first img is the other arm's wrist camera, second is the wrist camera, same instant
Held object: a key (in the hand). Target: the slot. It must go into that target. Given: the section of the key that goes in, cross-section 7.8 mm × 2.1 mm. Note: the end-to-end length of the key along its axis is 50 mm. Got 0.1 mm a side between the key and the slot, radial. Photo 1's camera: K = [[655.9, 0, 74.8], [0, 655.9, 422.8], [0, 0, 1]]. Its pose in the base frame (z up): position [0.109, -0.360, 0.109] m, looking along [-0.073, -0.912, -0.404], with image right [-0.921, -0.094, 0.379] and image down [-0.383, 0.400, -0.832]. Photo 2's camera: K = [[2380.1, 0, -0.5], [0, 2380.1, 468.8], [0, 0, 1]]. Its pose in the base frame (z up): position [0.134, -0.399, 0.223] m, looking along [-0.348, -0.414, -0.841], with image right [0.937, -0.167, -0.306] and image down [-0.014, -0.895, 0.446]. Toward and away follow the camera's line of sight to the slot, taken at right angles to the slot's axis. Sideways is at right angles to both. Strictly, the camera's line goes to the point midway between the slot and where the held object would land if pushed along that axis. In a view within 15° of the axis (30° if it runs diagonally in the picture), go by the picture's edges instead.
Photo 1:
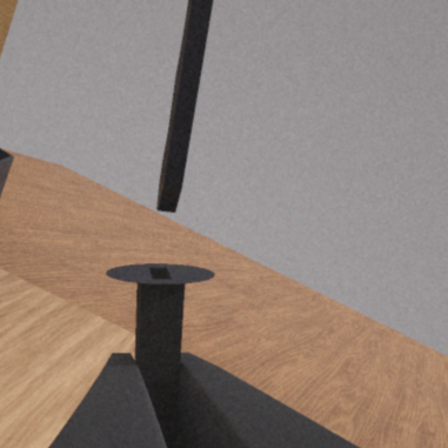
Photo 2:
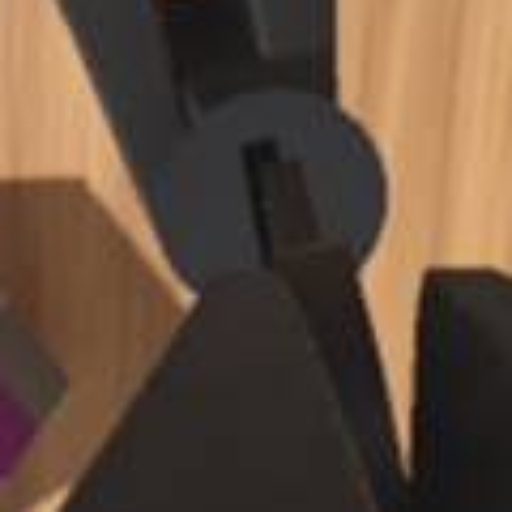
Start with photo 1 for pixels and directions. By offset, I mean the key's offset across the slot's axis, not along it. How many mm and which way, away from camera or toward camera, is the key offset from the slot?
2 mm toward the camera.

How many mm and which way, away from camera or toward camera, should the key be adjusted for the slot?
2 mm away from the camera.

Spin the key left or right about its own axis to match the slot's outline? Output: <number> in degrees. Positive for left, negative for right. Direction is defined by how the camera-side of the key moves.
0

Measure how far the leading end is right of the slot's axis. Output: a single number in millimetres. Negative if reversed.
0

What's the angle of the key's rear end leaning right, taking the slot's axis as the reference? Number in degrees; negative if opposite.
7

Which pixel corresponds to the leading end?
(165, 210)

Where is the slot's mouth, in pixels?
(159, 273)

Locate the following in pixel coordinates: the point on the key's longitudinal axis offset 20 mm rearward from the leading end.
(196, 17)

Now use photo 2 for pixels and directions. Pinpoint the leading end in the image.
(287, 210)

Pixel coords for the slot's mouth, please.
(271, 205)

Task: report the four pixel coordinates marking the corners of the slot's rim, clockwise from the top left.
(239, 145), (279, 135), (303, 264), (263, 274)

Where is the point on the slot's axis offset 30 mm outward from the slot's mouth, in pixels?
(390, 401)

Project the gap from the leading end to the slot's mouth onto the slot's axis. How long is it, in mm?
8 mm

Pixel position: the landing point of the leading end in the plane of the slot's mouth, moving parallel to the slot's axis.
(261, 169)

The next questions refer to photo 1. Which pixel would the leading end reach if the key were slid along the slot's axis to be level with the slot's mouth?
(162, 276)
